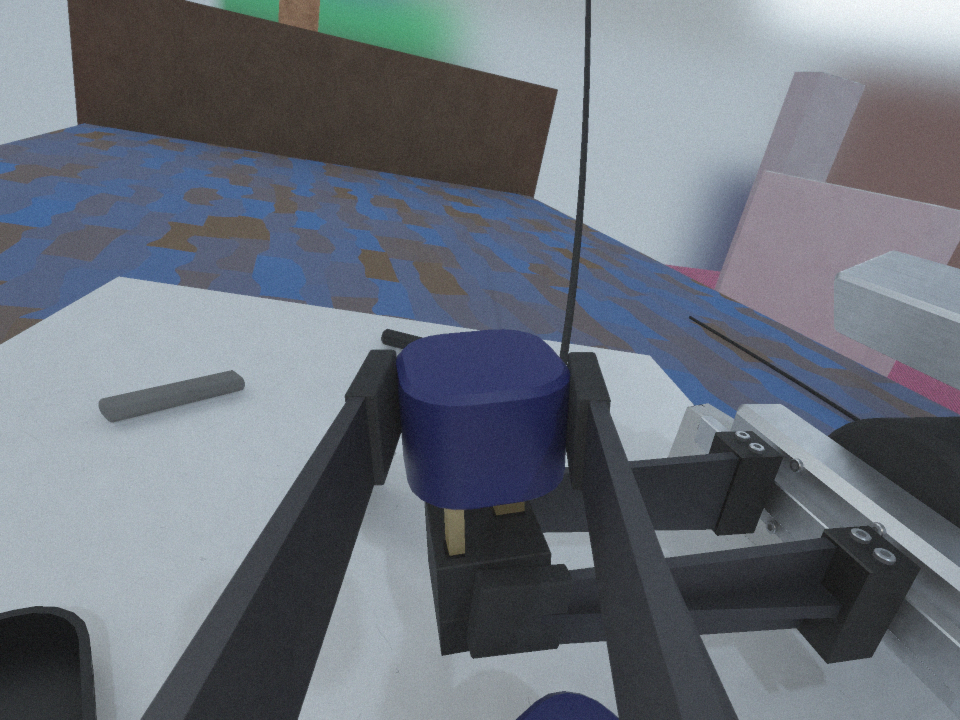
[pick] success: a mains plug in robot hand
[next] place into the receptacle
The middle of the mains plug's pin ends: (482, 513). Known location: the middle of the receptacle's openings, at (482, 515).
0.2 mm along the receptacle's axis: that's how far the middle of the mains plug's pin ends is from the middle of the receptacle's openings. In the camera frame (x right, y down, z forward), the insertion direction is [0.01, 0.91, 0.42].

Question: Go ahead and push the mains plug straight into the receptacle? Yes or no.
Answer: Yes. It's lined up and straight, so push it straight in.
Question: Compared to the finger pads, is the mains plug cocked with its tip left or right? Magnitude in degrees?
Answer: 0°
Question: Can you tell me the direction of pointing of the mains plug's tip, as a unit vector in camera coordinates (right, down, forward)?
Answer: [0.01, 0.91, 0.42]
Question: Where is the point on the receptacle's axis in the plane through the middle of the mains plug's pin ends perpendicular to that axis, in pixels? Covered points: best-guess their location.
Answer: (482, 514)
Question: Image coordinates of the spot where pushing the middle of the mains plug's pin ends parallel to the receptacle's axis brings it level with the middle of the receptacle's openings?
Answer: (482, 514)
